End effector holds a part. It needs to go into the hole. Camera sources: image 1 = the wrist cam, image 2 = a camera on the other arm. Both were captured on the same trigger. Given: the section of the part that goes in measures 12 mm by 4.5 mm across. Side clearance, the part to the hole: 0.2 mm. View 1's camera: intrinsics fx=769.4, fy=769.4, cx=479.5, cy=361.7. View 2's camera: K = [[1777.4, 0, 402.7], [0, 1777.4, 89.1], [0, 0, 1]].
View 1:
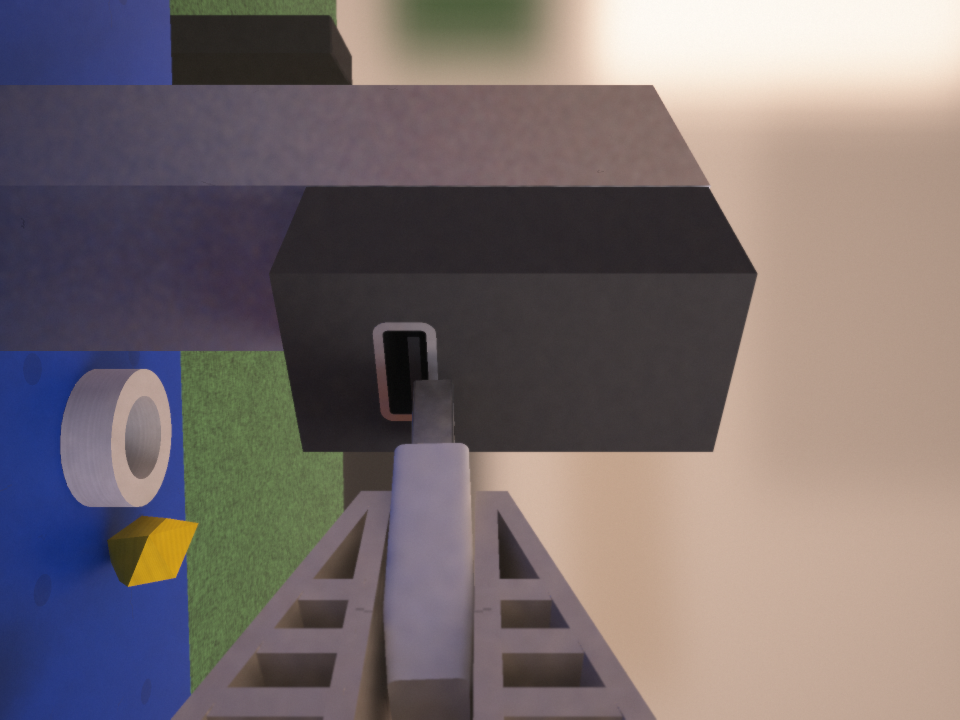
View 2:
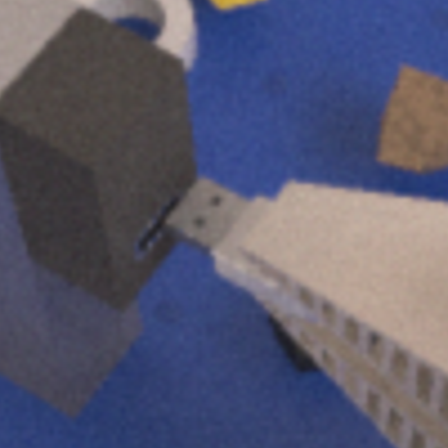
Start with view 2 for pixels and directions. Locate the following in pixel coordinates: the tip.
(183, 204)
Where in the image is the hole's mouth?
(158, 224)
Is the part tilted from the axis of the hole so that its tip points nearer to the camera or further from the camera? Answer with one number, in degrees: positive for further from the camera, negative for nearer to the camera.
2
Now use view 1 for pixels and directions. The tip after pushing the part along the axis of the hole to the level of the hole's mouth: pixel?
(436, 403)
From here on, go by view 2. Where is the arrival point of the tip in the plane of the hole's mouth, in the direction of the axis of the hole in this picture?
(171, 197)
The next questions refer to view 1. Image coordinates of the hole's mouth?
(407, 374)
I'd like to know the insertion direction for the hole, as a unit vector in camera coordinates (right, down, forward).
[0.00, -0.60, 0.80]
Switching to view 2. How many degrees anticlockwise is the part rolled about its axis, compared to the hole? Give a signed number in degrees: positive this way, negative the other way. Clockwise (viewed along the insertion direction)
0
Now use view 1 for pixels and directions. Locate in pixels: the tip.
(435, 418)
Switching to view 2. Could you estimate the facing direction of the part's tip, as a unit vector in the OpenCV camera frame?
[-0.86, -0.42, 0.30]
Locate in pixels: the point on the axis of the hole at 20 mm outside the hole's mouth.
(247, 274)
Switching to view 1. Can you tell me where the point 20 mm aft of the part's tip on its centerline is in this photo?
(433, 553)
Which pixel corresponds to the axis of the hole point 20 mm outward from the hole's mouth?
(391, 500)
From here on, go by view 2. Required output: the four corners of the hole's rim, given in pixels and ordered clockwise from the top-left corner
(177, 193), (179, 206), (140, 255), (138, 242)
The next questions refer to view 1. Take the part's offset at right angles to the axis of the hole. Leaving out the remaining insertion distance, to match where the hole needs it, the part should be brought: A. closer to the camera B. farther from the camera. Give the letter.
A
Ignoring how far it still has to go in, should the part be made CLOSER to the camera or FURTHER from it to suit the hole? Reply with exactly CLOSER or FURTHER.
CLOSER
